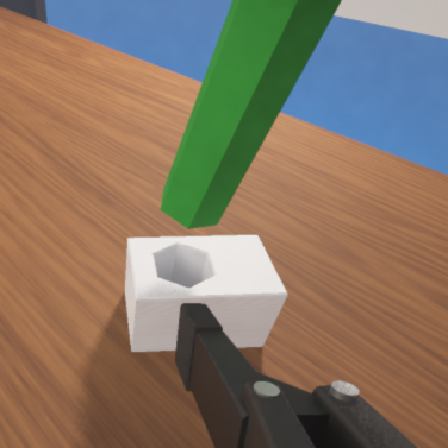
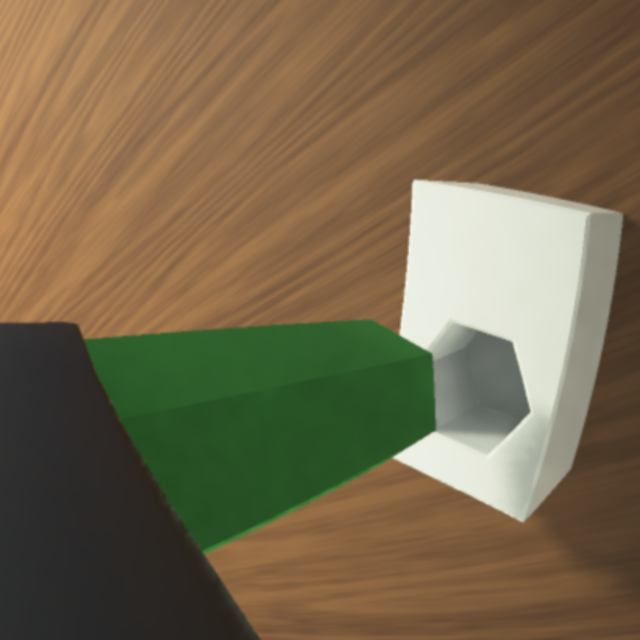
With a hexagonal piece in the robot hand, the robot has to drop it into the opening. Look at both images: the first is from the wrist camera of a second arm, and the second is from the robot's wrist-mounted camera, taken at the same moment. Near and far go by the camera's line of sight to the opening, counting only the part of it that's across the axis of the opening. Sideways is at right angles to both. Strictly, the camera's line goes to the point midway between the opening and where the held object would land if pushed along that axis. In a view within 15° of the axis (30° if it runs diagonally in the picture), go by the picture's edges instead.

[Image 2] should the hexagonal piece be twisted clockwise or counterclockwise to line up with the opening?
counterclockwise
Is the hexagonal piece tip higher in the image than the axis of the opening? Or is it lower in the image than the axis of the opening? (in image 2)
Higher
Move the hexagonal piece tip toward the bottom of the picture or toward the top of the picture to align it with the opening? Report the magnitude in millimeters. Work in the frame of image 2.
Down, 10 mm
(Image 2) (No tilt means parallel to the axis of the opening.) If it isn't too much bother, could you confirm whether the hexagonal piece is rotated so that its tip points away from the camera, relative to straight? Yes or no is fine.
Yes
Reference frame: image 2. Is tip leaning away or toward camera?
away
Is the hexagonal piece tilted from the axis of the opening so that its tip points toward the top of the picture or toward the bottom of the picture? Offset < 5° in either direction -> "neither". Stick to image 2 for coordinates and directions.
neither
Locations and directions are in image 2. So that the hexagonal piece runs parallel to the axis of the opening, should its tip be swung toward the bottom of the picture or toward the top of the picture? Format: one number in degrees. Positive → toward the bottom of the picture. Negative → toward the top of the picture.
-2
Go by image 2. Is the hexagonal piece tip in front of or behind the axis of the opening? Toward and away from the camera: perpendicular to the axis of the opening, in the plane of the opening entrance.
Behind
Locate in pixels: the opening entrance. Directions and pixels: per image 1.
[183, 264]
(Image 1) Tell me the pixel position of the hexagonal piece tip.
[189, 206]
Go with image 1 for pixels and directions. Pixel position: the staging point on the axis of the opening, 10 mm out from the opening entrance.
[186, 250]
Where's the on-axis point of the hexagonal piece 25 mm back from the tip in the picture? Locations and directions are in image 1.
[207, 168]
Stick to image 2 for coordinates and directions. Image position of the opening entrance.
[470, 389]
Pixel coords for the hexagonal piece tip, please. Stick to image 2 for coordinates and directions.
[376, 393]
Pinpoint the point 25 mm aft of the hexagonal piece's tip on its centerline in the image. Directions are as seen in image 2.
[332, 406]
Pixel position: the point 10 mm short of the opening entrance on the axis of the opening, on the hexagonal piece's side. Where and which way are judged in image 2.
[455, 398]
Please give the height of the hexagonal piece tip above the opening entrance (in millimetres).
29 mm
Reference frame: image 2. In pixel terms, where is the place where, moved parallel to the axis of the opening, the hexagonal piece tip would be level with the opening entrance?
[431, 369]
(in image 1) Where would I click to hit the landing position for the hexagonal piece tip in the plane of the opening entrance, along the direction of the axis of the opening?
[181, 248]
